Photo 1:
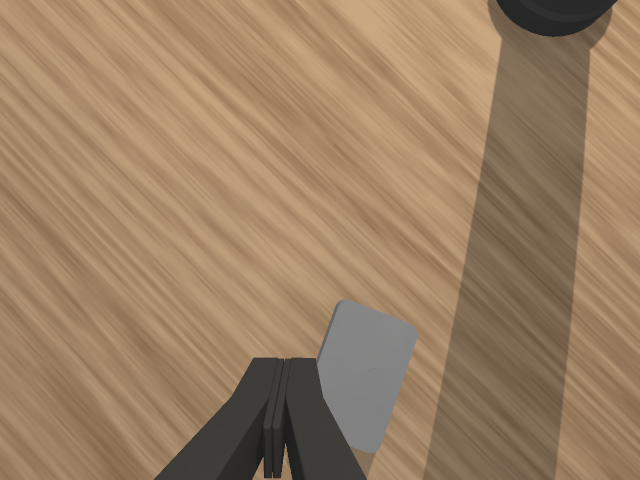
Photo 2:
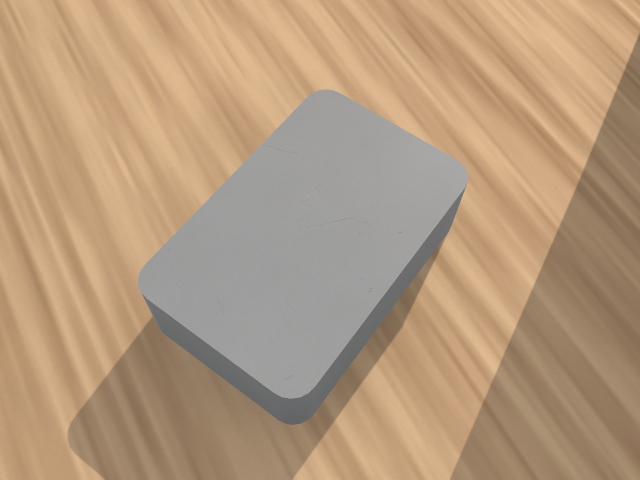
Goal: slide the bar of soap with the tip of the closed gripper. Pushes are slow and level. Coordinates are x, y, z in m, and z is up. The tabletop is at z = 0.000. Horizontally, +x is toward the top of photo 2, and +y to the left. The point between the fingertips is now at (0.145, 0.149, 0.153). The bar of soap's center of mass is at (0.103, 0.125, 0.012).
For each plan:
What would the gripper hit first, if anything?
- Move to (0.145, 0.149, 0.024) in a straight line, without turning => Nothing
